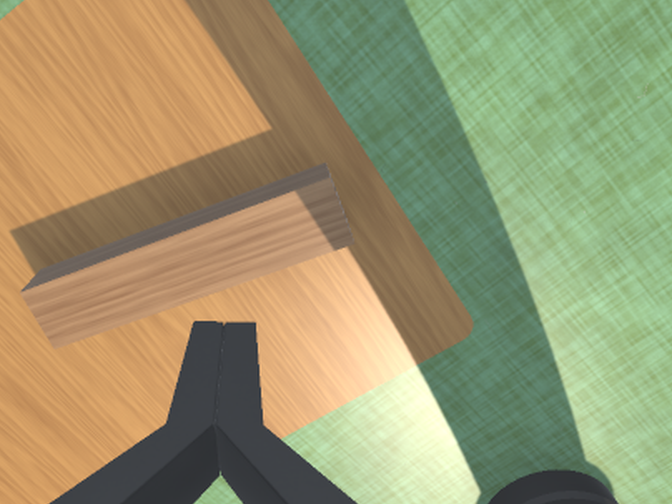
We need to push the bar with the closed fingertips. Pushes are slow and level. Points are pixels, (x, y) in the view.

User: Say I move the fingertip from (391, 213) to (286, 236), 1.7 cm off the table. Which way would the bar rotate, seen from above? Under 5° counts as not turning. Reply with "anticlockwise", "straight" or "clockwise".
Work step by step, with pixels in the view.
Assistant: In the view, it goes mostly left.
The center of mass is at (188, 257).
The push's line passes through the center of mass.
Pushing left, through the center of mass, slides it with almost no turn.
Answer: straight
